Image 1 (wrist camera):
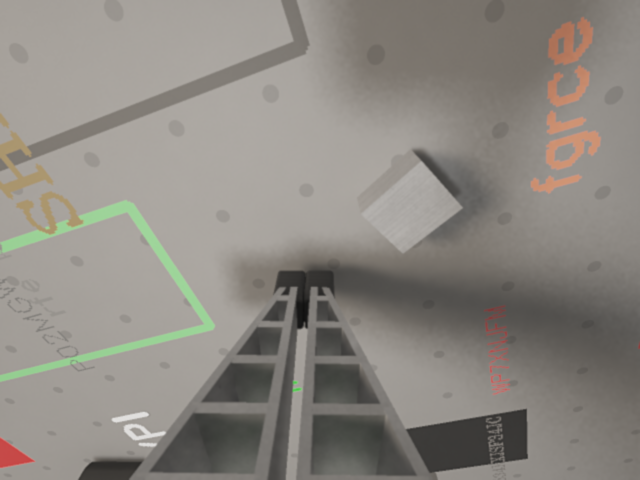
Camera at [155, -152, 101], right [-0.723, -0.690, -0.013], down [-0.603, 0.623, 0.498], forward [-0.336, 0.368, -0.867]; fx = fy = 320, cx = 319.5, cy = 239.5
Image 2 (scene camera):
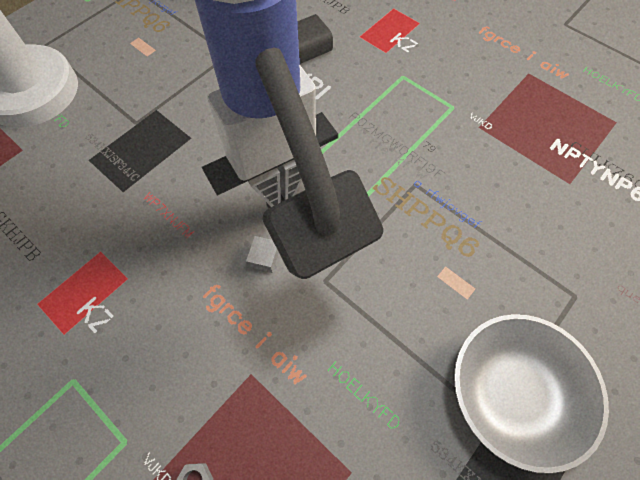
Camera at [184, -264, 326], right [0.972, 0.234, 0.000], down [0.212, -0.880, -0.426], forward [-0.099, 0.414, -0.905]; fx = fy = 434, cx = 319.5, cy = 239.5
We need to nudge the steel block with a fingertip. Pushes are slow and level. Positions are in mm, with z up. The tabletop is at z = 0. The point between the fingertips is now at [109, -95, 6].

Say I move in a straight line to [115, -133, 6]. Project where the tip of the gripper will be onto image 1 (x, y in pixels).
[373, 206]

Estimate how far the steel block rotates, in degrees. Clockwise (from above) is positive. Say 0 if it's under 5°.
27

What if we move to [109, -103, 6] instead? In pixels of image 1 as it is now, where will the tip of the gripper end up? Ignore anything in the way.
[321, 271]

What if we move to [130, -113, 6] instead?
[298, 217]
